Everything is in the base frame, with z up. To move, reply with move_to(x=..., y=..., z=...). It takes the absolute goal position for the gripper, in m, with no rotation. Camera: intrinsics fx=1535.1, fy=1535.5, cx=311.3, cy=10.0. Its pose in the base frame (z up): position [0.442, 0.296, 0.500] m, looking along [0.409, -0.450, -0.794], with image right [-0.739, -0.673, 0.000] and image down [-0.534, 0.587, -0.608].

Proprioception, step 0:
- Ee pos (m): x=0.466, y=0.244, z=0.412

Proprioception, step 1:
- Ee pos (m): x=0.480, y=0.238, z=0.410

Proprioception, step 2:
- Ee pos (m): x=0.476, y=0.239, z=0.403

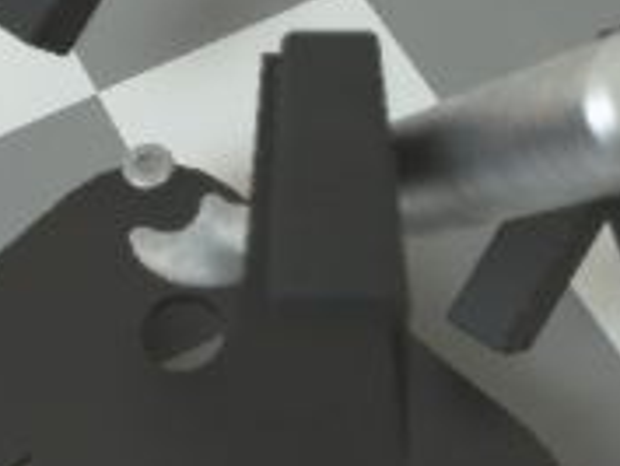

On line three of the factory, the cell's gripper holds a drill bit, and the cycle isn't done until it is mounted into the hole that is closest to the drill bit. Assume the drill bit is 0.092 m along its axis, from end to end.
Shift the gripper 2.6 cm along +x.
move_to(x=0.502, y=0.239, z=0.403)
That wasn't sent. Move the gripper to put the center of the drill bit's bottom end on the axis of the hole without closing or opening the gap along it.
move_to(x=0.473, y=0.241, z=0.403)
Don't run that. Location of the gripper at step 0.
x=0.466, y=0.244, z=0.412
